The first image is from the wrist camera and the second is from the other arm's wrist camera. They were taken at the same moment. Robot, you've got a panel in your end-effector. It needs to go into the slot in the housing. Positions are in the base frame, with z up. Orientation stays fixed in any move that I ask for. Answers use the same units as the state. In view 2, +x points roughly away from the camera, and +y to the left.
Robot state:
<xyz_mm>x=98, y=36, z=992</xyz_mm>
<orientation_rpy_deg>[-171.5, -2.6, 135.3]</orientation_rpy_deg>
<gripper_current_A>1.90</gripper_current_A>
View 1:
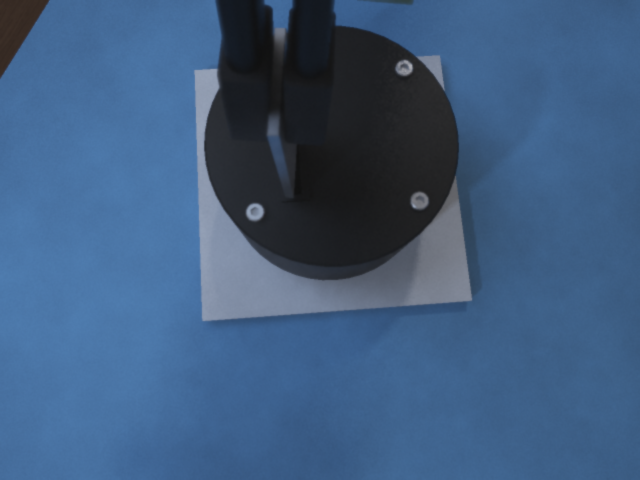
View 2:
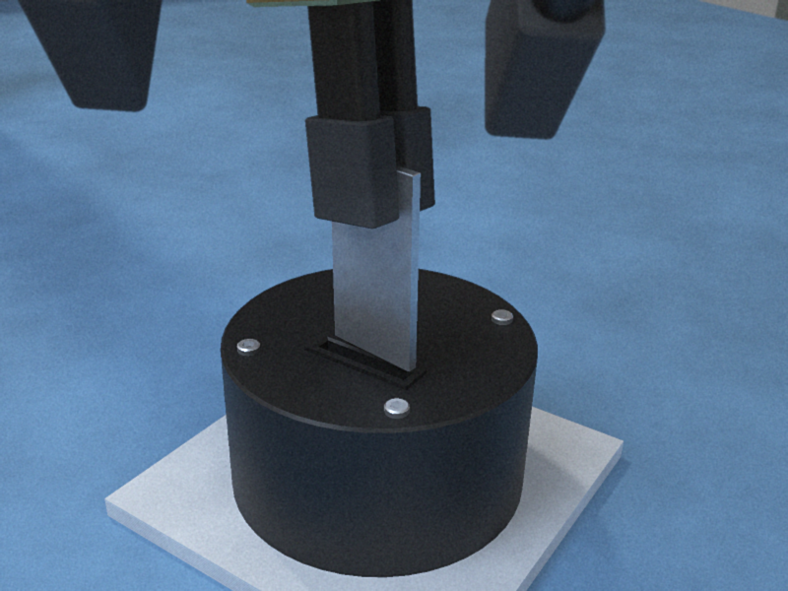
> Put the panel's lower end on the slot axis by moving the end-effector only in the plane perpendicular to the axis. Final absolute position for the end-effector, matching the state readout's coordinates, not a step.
x=100, y=39, z=992
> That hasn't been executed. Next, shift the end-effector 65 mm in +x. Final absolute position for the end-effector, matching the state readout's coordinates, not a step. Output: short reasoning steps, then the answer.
Now at x=98, y=36, z=992
Move by x=65, y=0, z=0
x: 98 + 65 = 163
y: 36 + 0 = 36
z: 992 + 0 = 992
Answer: x=163, y=36, z=992
